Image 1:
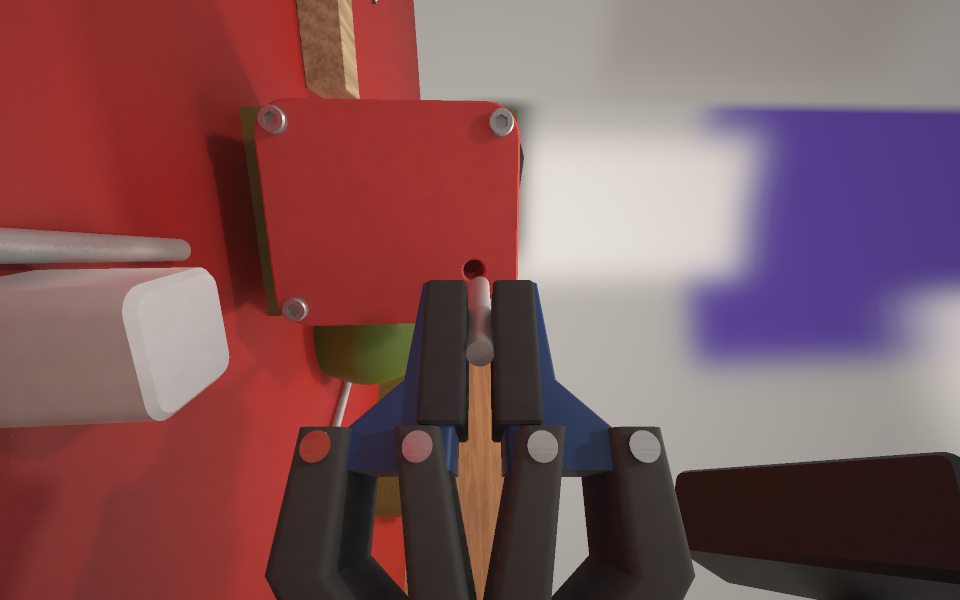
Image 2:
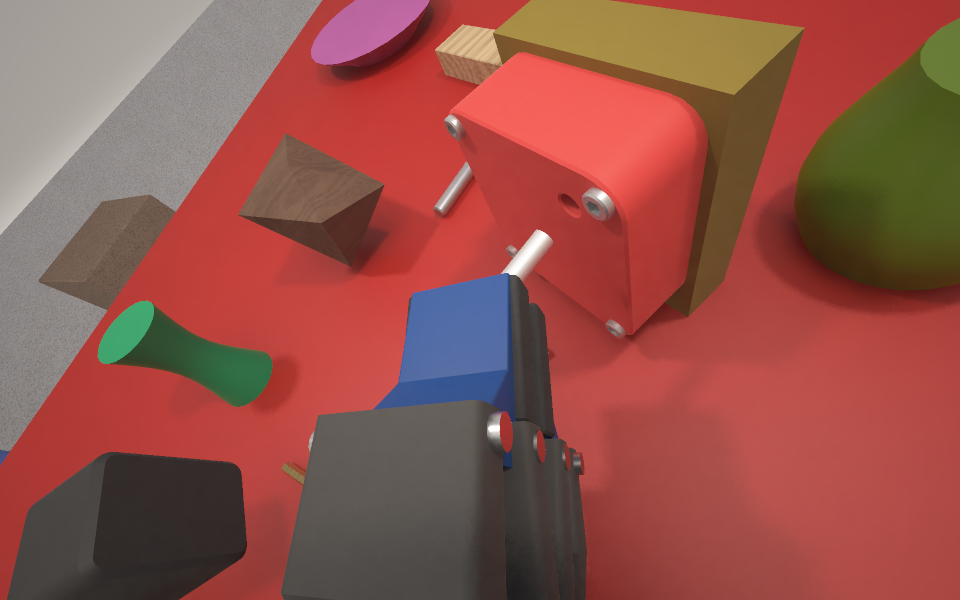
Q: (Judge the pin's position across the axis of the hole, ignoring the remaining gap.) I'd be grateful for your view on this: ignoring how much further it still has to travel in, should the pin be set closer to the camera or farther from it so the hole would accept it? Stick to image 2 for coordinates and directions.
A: farther
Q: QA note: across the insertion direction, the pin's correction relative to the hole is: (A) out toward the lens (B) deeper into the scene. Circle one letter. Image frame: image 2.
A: B
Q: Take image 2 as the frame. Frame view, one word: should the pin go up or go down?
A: up
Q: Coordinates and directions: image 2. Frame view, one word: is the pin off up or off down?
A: down
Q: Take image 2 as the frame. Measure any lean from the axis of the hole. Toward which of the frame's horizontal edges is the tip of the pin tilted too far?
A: Toward the top edge
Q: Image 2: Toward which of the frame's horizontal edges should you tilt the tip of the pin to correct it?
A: Toward the bottom edge
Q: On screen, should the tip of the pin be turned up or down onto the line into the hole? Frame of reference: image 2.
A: down
